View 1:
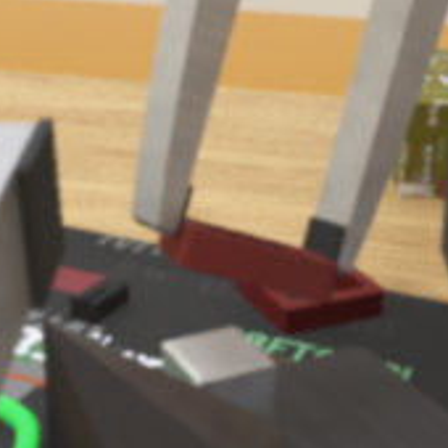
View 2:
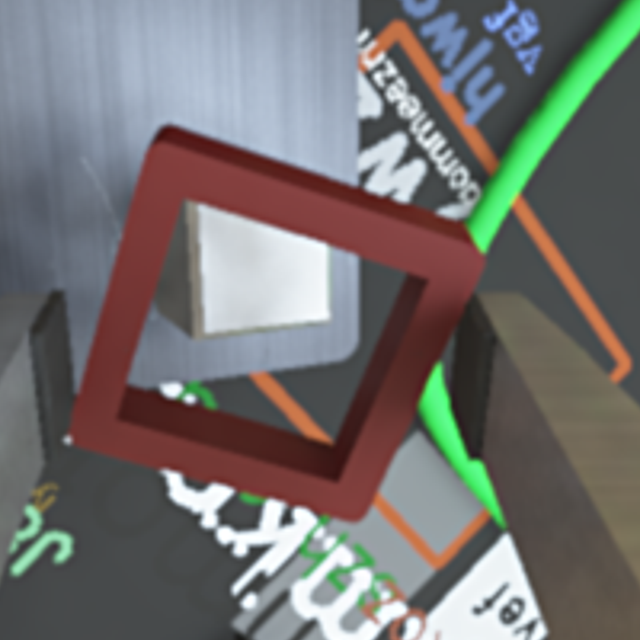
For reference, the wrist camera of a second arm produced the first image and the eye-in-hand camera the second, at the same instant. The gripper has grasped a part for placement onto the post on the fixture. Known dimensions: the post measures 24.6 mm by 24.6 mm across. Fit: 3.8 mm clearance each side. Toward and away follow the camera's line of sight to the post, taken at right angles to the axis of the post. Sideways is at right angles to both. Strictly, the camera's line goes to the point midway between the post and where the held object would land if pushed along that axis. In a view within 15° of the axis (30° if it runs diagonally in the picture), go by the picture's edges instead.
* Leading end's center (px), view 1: (238, 273)
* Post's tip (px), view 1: (218, 349)
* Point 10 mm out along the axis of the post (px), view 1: (219, 318)
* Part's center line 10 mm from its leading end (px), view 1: (247, 240)
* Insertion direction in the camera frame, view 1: [-0.04, 0.93, 0.36]
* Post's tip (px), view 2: (265, 260)
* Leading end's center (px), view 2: (266, 318)
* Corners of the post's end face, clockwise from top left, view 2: (198, 197), (325, 188), (327, 318), (205, 333)
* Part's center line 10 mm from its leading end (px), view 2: (266, 349)
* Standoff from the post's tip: 0.0206 m
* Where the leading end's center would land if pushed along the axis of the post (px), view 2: (220, 292)
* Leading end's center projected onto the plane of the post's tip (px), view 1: (235, 337)
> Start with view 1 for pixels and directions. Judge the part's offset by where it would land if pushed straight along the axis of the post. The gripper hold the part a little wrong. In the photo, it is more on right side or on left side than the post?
Right side
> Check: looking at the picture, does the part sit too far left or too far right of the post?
Too far right
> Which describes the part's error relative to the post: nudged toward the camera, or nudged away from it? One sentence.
It's nudged away from the camera.
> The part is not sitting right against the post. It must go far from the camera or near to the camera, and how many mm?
Near to the camera, by 7.7 mm.
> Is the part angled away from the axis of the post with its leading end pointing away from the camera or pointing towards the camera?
Towards
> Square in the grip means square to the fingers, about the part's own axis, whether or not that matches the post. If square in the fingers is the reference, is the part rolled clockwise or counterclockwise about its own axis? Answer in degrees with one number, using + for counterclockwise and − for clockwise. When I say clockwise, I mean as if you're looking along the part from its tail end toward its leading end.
-19
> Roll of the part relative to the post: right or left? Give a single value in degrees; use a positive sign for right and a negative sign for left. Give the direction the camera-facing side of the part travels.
-19
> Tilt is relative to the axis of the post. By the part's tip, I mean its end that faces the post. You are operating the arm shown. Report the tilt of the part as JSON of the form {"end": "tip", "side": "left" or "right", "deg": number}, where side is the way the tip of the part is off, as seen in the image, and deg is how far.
{"end": "tip", "side": "left", "deg": 14}
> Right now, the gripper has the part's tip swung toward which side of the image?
Left
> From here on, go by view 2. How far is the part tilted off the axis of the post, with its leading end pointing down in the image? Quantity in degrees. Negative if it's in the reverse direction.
-19
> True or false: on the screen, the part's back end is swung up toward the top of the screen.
False
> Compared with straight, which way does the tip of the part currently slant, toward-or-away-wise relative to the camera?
Away from the camera
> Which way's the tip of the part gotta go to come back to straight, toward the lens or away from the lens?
Toward
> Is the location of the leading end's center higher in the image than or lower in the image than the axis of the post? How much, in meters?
Lower, 0.0078 m
